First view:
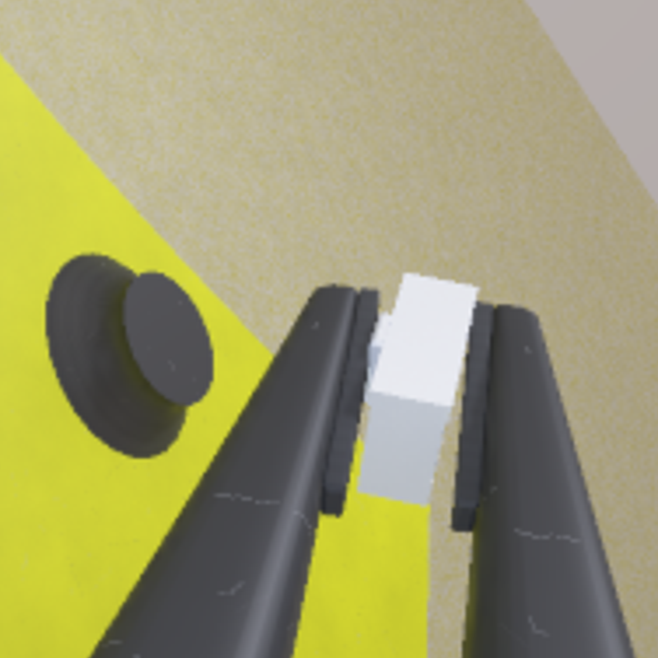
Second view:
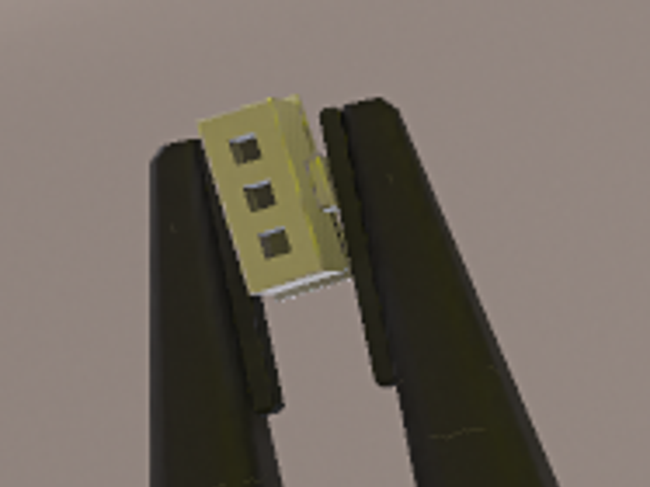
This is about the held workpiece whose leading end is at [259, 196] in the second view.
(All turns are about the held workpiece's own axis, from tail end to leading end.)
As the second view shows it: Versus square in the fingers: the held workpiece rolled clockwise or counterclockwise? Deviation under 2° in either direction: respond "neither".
counterclockwise

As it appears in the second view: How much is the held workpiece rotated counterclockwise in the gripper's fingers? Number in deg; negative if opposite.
+5

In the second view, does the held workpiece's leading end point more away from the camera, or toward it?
toward

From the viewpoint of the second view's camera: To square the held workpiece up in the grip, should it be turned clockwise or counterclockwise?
clockwise
